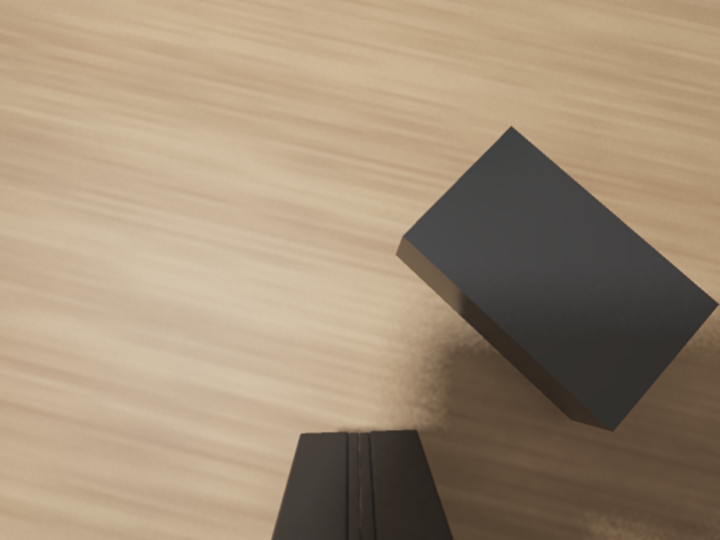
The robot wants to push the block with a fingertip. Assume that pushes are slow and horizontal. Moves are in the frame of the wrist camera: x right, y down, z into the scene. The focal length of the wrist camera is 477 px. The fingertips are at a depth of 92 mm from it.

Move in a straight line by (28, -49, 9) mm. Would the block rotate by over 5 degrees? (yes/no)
yes

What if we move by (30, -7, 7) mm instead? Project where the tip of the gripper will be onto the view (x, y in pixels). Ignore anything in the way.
(505, 418)

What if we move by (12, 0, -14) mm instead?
(429, 500)
